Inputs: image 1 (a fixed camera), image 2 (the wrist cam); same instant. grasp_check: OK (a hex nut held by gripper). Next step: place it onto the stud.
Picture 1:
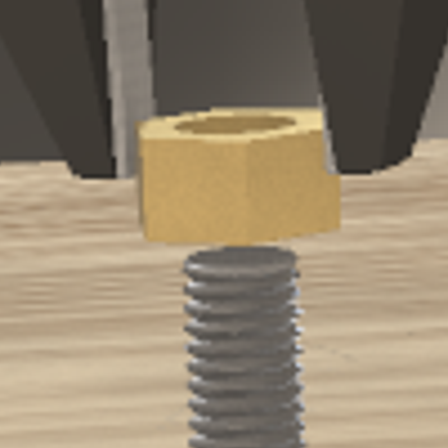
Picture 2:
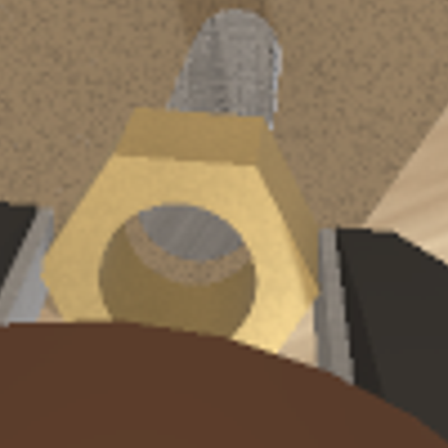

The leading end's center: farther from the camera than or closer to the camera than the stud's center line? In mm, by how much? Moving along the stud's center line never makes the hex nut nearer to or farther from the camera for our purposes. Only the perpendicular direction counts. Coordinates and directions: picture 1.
0.0 mm

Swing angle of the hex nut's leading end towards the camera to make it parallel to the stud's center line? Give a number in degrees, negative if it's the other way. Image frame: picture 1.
0

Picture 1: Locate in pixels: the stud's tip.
(240, 256)

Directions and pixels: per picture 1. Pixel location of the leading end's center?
(238, 226)

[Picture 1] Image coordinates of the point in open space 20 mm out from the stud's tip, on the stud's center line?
(234, 106)

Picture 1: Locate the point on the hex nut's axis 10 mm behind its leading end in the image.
(236, 151)

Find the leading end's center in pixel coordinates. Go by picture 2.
(193, 217)

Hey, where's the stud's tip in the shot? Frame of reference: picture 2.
(197, 202)

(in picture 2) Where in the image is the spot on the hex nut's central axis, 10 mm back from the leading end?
(182, 262)

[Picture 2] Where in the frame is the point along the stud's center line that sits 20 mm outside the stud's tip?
(174, 293)

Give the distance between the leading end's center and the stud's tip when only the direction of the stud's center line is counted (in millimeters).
4.0 mm

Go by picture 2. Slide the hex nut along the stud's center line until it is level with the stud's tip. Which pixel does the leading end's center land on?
(197, 201)

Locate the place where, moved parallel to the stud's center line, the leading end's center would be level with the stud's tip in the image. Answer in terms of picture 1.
(240, 256)

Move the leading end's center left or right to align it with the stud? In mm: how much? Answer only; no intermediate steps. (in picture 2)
0.0 mm
